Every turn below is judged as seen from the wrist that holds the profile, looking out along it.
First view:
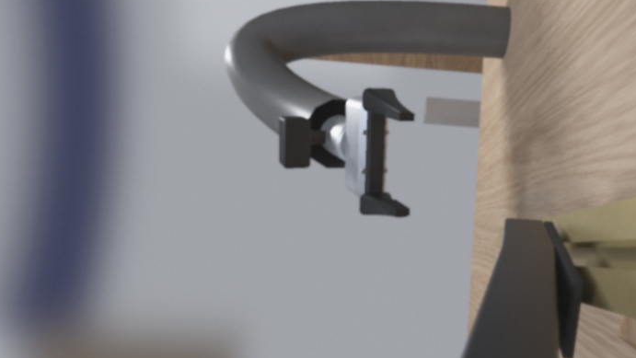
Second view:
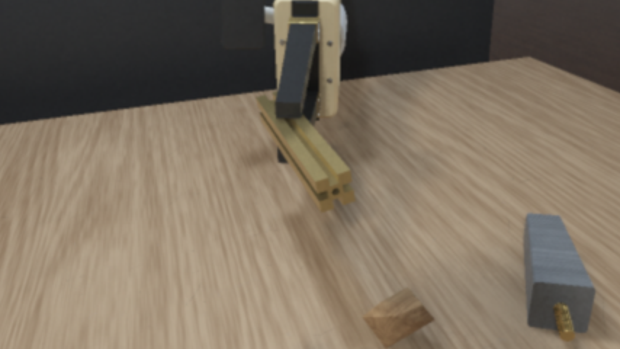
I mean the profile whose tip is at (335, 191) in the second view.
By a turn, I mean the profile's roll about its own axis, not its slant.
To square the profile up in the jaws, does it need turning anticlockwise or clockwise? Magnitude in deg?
8° anticlockwise

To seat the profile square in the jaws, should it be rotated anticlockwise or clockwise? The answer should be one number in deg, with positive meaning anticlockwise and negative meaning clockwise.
8

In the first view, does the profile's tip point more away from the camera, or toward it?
away
